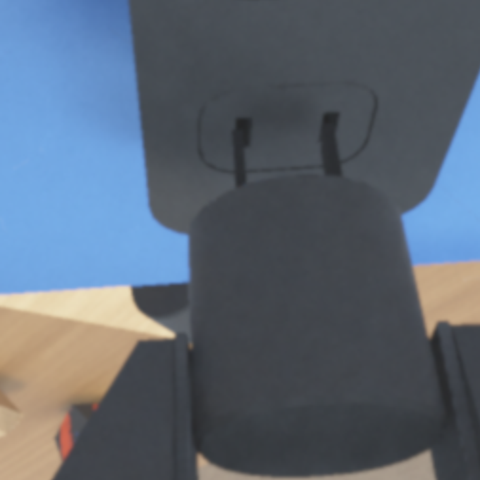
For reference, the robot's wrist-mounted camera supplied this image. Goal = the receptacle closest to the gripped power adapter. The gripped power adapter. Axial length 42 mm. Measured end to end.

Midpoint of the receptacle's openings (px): (286, 130)
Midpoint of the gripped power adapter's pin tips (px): (281, 138)
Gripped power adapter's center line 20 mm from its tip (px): (297, 263)
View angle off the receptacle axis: 53°
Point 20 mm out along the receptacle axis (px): (307, 250)
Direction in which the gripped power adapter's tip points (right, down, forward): [-0.03, -0.78, 0.62]
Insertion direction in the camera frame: [-0.08, -0.78, 0.62]
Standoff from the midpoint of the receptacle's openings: 3 mm
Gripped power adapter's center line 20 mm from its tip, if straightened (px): (304, 263)
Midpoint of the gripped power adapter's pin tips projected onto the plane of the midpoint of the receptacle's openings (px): (278, 121)
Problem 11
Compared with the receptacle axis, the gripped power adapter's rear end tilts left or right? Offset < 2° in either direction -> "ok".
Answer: Left
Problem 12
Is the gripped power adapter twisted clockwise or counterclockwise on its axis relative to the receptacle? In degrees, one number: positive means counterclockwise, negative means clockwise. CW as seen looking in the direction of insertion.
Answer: +3
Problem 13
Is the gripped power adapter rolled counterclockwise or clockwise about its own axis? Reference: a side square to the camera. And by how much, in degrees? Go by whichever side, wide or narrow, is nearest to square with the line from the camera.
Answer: Clockwise, 5°
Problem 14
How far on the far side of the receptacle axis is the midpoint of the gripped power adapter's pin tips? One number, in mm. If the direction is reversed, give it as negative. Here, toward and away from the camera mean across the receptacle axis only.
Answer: -3
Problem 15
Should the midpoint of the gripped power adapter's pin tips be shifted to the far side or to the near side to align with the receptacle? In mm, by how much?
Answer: Far side, 3 mm
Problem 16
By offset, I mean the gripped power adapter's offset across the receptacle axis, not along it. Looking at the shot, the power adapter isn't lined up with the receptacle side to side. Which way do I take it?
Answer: Right
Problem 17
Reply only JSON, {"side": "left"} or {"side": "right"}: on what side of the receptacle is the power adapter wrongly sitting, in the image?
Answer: {"side": "left"}
